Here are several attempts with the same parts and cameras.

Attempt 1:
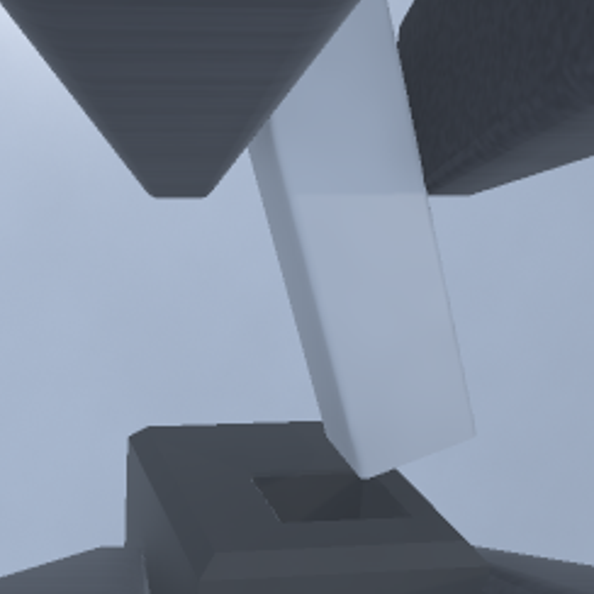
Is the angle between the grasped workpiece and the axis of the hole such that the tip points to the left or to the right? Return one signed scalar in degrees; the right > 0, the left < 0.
18
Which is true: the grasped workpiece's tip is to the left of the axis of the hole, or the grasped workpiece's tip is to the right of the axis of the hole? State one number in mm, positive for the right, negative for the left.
5.4
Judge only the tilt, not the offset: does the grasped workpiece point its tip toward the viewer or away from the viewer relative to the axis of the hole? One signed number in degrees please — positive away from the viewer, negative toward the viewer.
10
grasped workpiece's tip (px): (398, 434)
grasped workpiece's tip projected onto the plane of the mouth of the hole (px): (391, 490)

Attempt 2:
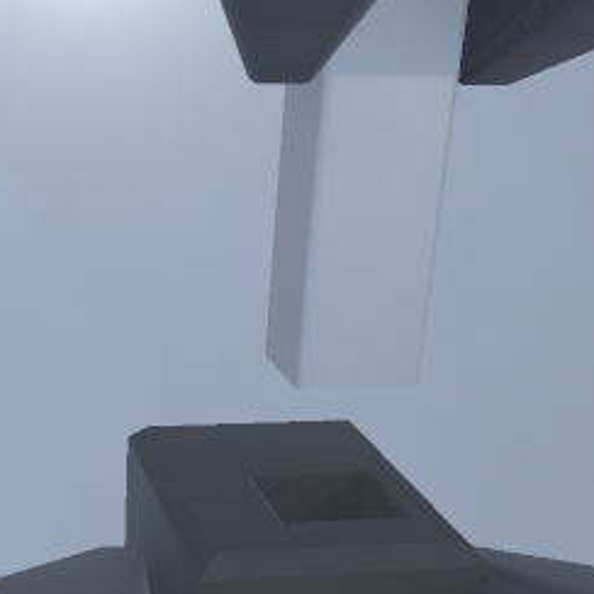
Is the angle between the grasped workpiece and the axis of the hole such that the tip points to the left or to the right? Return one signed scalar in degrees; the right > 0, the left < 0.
0
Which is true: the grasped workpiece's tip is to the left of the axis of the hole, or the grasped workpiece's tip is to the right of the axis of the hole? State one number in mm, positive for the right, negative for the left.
0.0
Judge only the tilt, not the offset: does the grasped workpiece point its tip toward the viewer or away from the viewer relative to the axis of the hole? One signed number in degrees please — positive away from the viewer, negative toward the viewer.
0
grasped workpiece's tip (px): (339, 369)
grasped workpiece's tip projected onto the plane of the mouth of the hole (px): (326, 493)

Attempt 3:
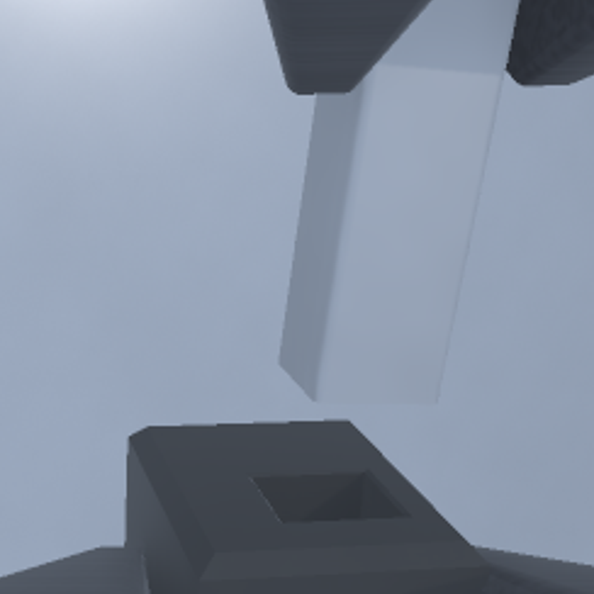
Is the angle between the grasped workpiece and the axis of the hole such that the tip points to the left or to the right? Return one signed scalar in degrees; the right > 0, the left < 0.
-3
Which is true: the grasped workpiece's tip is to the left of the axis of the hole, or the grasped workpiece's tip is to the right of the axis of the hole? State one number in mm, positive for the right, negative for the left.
1.4
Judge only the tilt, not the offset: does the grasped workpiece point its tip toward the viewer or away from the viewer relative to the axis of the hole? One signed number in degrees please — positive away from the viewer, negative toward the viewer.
0
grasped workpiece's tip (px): (355, 382)
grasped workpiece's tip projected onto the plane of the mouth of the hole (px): (341, 510)

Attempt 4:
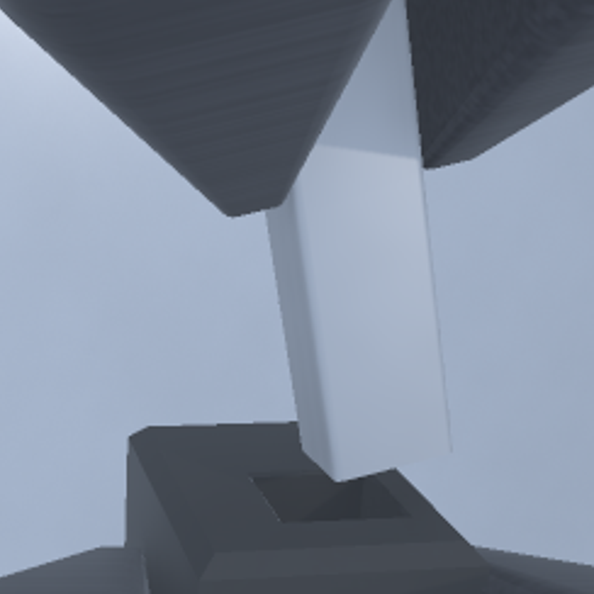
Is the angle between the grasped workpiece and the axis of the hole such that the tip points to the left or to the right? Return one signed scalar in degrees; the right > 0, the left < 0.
13
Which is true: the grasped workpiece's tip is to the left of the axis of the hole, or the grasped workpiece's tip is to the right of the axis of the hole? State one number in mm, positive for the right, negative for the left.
3.6
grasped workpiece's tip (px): (374, 449)
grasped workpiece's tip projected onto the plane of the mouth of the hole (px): (369, 493)

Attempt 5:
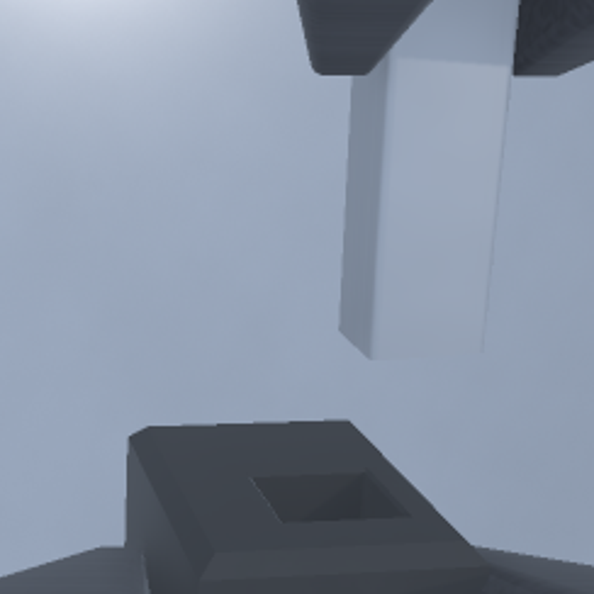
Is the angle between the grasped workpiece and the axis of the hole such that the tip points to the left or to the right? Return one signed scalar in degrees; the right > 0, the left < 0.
3
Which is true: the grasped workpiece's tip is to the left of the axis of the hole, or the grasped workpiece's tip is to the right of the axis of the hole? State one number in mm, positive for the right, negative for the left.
5.4
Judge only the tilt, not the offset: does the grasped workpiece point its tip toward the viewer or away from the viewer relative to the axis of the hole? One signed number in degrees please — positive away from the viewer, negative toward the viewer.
1
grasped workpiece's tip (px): (408, 340)
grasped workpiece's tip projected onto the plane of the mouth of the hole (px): (394, 456)

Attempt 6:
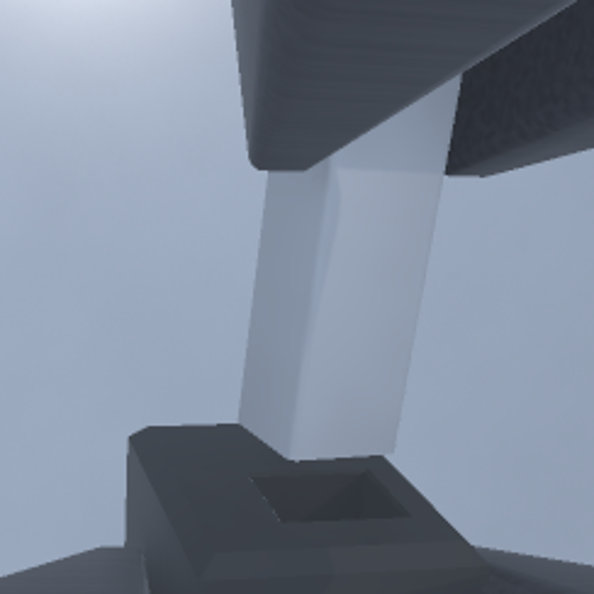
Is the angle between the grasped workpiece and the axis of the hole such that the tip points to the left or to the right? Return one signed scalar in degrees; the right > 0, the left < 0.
-3
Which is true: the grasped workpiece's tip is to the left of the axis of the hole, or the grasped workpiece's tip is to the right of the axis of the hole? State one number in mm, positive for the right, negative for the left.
-1.5
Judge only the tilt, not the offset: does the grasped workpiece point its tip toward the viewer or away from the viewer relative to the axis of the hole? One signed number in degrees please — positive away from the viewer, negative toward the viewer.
-1
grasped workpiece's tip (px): (314, 436)
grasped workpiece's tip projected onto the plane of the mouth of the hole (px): (309, 487)

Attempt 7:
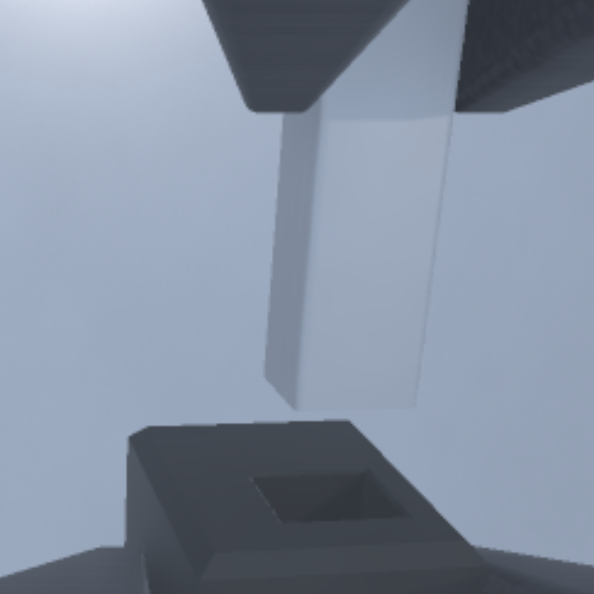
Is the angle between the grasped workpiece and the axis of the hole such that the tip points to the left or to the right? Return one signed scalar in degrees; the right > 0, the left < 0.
0
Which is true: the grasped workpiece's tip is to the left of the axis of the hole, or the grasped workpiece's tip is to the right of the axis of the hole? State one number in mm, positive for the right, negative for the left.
0.0
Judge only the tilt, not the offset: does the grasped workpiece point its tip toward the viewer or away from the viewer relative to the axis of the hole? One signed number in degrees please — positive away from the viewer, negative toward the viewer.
0
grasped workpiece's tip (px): (337, 390)
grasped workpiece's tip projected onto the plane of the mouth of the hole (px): (326, 494)

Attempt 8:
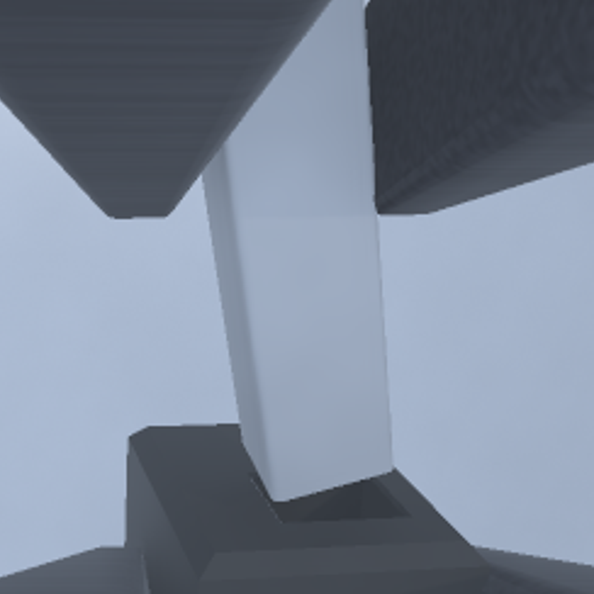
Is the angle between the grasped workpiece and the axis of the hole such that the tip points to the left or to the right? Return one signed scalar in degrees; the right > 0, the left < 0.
9
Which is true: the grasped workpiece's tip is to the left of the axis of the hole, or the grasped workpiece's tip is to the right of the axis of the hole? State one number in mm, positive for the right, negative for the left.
-1.2
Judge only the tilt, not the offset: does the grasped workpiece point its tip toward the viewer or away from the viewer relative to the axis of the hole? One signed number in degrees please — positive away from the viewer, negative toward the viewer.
16
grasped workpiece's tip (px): (315, 453)
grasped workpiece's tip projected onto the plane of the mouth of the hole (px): (310, 502)
